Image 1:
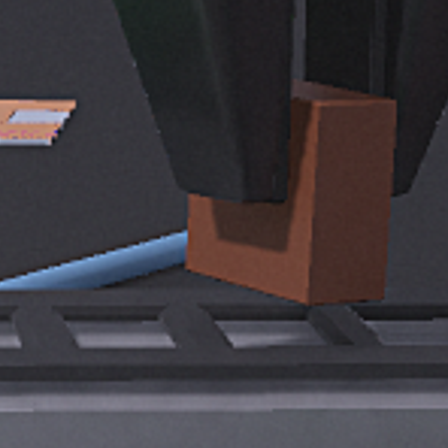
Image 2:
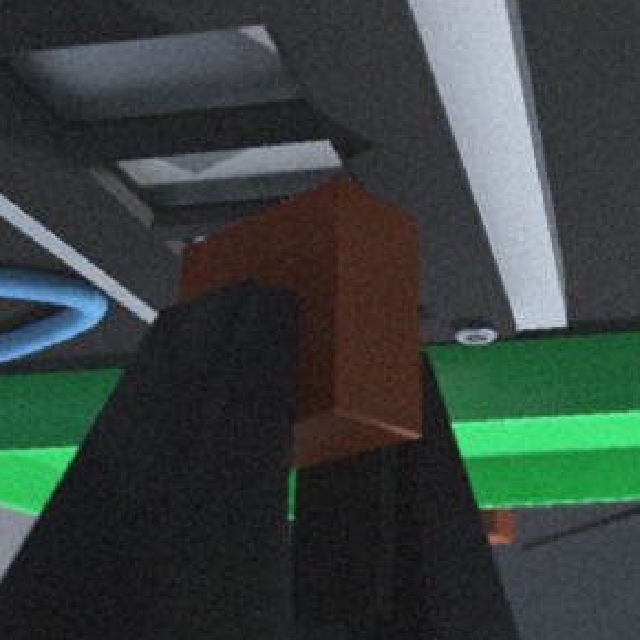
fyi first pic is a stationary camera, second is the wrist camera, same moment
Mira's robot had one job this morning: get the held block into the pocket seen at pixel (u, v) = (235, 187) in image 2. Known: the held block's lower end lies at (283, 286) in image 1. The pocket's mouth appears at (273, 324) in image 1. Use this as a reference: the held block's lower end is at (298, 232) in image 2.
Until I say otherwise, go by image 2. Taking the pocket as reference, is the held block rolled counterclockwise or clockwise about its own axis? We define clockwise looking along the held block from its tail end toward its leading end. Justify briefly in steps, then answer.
Across its leading end, its midline runs from (255, 211) to (337, 251)
Matched to the pocket, that would run from (279, 205) to (314, 256)
So it's rolled about 29° counterclockwise
Answer: counterclockwise

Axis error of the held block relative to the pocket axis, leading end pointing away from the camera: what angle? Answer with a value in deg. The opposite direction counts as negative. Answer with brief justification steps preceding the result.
Leading end at (298, 232)
20 mm back along its center line: (293, 424)
If it were straight, that would be at (295, 426)
The difference has a component of 2.4 px towards the camera
At about 2.66 px/mm, that's 2.4 / 2.66 = 0.9 mm
Its tail end leans asin(0.9 / 20) = 3° that way, so its leading end points away from the camera
Answer: 3

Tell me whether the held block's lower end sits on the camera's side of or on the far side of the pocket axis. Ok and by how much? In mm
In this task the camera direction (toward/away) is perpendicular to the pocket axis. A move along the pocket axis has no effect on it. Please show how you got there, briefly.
Image 2: leading end at (298, 232), pocket at (235, 187)
Image 1: leading end at (283, 286), pocket at (273, 324)
Let g be the gap along the axis, d the offset away from image 2's camera, and s the offset to the right in image 2
s ≈ 6.2 mm
In image 2 it looks 3.8 mm out along the axis: 0.89 g + 0.46 d - 0.01 s = 3.8
In image 1 it looks 1.0 mm across the axis (right is positive): -0.98 d - 0.2 s = 1.0
Solving: g = 5.5 mm, d = -2.3 mm
Answer: camera's side, 2.3 mm

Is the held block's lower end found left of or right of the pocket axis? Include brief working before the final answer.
Leading end at (298, 232), pocket at (235, 187)
Gap along the axis ≈ 5.6 mm
Pushed straight in, it lands at (298, 181)
Its miss has a component of 63.1 px right
Scale that way ≈ 10.15 px/mm
Offset = 63.1 / 10.15 = 6.2 mm
Answer: right
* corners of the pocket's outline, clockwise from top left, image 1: (209, 306), (306, 306), (340, 343), (238, 343)
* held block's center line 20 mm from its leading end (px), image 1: (294, 109)
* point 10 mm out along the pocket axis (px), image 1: (274, 237)
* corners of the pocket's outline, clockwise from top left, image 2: (100, 170), (327, 148), (359, 202), (154, 222)
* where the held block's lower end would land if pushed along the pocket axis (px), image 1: (282, 335)
